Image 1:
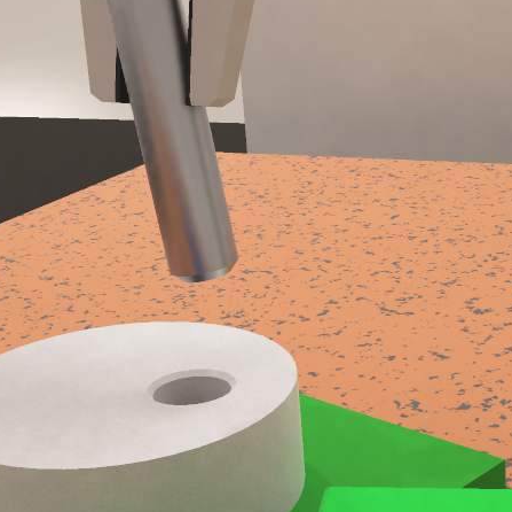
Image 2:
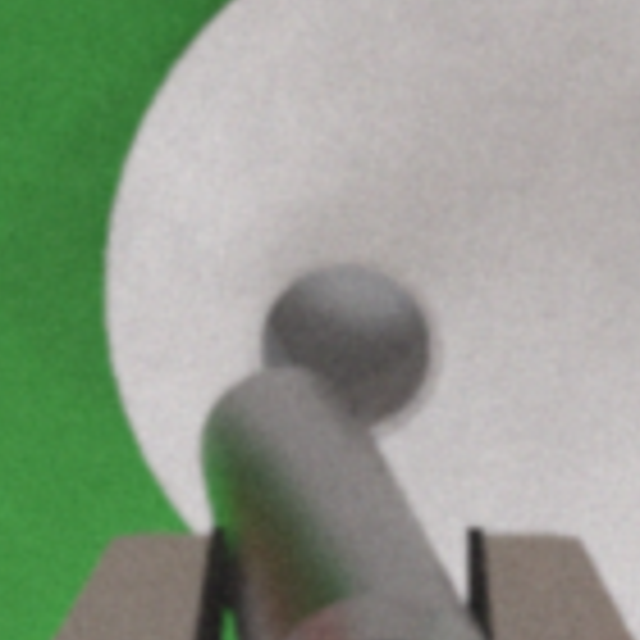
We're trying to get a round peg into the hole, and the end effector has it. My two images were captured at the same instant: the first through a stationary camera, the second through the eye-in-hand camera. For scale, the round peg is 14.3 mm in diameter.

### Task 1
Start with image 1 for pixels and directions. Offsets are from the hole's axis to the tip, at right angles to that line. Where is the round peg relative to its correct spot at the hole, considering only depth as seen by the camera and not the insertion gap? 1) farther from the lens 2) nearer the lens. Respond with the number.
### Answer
2
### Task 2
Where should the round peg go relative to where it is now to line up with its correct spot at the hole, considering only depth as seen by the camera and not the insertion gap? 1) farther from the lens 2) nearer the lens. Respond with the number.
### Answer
1
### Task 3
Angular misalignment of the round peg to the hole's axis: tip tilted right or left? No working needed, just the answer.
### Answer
Right
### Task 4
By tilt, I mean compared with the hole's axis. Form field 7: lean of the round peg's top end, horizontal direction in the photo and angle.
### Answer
Left, 6.9°
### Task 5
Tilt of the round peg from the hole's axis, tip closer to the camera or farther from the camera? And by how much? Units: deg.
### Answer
3.9° closer
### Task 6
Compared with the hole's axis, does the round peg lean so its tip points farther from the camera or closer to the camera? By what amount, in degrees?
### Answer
3.9° closer
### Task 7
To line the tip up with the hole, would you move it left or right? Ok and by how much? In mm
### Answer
5.3 mm left
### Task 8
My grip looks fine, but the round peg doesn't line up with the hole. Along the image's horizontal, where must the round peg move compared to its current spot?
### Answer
To the left of it.
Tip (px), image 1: (206, 274)
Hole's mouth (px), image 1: (191, 386)
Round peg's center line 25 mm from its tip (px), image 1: (179, 155)
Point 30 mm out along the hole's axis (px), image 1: (177, 250)
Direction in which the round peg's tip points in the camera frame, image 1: [0.19, 0.95, 0.23]
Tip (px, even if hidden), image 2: (281, 443)
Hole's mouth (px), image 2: (345, 351)
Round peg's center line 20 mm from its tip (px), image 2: (305, 509)
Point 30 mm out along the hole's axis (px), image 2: (338, 434)
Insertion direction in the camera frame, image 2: [0.02, -0.15, 0.99]
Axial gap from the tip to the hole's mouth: 24.6 mm
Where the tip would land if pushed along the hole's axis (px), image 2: (293, 374)
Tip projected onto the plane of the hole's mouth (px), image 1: (217, 386)
